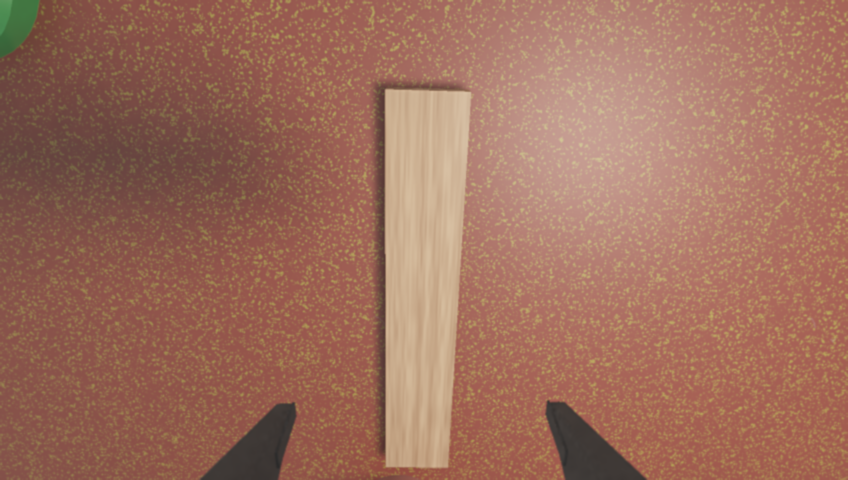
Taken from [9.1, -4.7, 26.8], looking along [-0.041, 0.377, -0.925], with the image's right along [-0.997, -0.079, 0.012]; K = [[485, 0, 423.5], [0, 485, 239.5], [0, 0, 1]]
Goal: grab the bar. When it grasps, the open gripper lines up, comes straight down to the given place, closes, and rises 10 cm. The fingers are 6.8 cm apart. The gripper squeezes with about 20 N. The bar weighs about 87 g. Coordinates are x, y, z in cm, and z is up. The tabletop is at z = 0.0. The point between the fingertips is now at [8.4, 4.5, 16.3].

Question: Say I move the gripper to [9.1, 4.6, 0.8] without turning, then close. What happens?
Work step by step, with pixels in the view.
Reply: Open fingertips: [346, 217] and [466, 217]
Their height above the table: 0.8 cm
Way in: clear.
The fingers overlap it by 0.5 cm from their tips.
Width at the pads: 4.2 cm
Once gripped, the pads press on it head-on.
Weight: about 87 g
Center of mass: [421, 304], 5.7 cm horizontally from the middle of where it's gripped
The pads can hold that.
Answer: It's held firmly, and lifts cleanly.
